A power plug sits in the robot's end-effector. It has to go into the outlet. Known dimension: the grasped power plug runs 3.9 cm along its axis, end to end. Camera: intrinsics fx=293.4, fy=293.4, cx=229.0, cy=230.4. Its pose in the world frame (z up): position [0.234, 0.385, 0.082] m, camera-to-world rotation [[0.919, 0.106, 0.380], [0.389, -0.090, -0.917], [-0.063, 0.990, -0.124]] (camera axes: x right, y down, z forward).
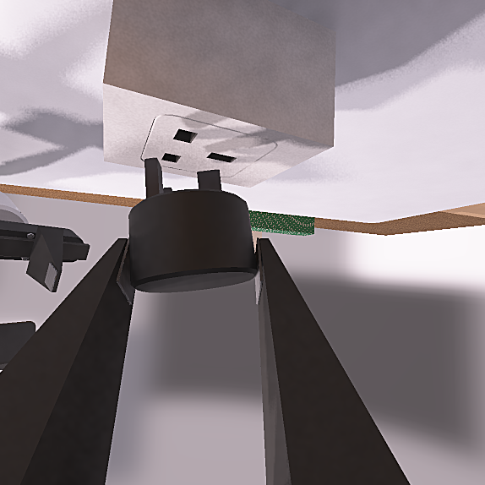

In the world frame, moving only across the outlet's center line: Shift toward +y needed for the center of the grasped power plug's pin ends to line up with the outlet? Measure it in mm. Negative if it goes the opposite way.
0.0

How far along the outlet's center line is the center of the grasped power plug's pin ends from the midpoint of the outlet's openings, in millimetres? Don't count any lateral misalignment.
8.9 mm

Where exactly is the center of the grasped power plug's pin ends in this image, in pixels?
(187, 174)

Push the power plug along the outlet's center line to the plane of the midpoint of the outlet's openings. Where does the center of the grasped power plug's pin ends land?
(189, 150)

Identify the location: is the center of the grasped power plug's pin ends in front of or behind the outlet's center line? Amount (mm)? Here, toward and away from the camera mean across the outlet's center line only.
In front, 1.3 mm

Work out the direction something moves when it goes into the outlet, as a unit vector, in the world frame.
[0.00, 0.00, -1.00]

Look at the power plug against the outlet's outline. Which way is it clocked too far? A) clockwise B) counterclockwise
B

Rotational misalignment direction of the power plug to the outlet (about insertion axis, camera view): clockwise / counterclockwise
counterclockwise

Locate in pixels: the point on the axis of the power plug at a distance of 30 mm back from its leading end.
(195, 256)

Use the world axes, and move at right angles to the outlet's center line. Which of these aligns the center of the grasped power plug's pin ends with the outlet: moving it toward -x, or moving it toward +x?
+x

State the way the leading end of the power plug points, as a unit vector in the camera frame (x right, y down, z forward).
[-0.12, -0.95, 0.28]

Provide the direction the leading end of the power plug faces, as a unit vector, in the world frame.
[-0.11, -0.22, -0.97]

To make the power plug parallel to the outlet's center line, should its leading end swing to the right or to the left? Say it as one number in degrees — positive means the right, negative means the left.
9

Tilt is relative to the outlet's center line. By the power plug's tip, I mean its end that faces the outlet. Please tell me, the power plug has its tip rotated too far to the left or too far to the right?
Too far to the left.

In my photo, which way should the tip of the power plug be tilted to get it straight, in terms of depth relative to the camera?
Toward the camera

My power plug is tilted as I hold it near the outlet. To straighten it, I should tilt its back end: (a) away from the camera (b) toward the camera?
a
